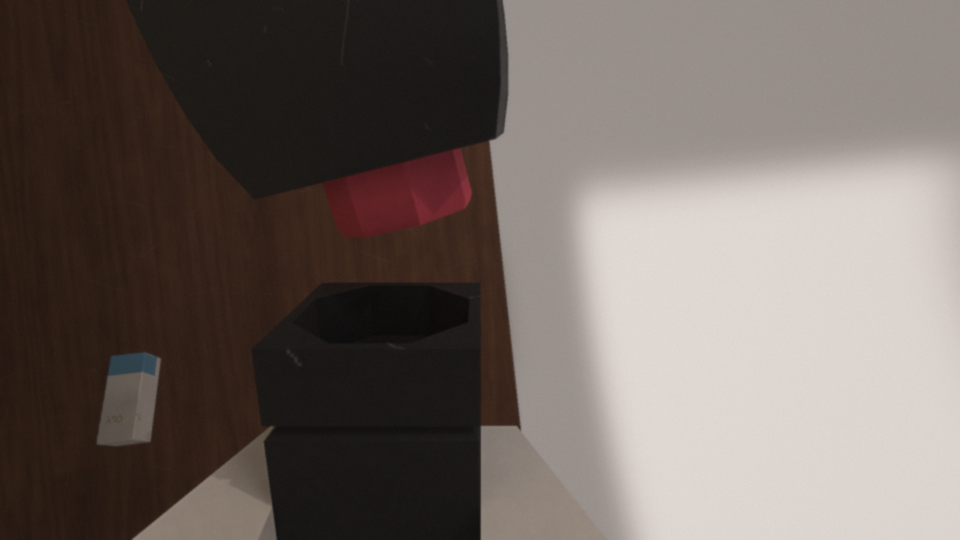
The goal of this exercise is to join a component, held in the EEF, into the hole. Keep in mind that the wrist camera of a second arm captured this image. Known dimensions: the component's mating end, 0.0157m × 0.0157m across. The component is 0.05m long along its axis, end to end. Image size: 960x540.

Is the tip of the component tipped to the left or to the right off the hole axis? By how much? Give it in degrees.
14 degrees right
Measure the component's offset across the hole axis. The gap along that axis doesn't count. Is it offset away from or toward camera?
Away
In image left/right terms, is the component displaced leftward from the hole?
No
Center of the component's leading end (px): (408, 217)
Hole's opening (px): (386, 309)
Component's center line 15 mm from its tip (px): (372, 91)
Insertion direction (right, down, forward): [0.00, 0.96, 0.26]
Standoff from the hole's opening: 9 mm
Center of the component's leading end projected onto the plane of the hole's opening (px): (411, 284)
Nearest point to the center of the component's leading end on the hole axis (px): (382, 232)
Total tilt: 14 degrees
